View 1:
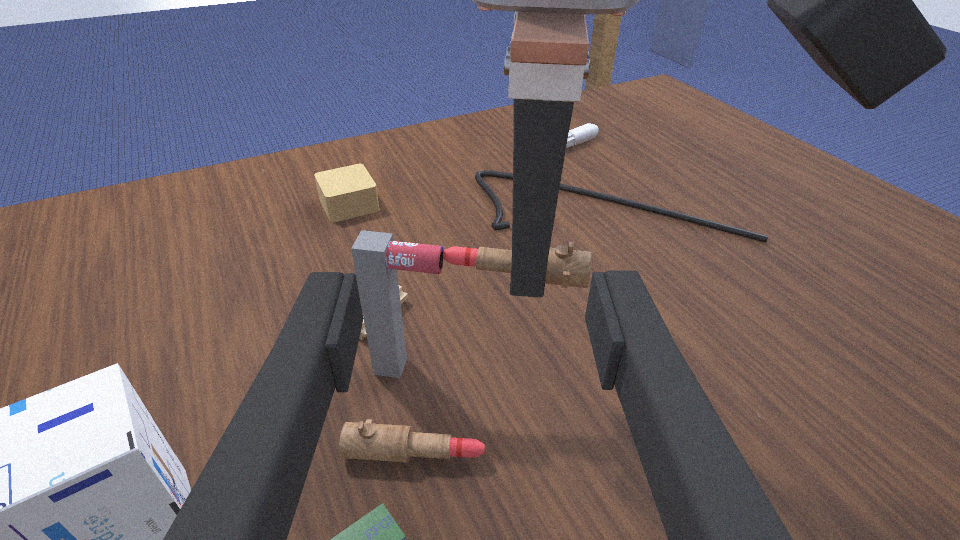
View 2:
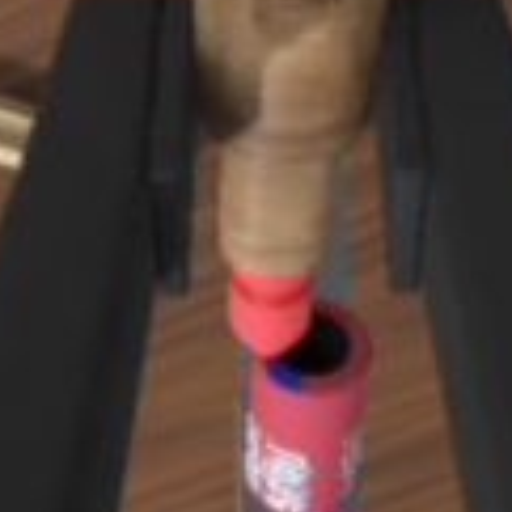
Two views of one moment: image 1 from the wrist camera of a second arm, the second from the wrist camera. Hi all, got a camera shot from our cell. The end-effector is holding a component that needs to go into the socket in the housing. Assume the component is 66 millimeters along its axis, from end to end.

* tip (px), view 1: (443, 254)
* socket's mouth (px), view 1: (441, 260)
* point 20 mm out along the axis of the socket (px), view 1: (485, 265)
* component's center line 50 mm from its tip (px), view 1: (553, 266)
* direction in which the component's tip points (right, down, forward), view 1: [-0.99, -0.11, 0.11]
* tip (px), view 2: (267, 339)
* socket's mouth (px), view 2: (312, 343)
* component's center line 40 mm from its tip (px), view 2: (286, 59)
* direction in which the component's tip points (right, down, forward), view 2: [-0.05, 0.78, 0.62]
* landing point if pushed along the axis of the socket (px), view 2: (267, 340)
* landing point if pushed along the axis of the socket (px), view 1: (443, 254)
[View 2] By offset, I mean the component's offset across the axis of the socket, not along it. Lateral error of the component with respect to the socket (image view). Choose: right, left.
Left
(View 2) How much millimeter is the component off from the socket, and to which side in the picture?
4.7 mm to the left
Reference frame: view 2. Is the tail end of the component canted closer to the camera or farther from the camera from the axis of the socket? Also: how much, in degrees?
0 deg
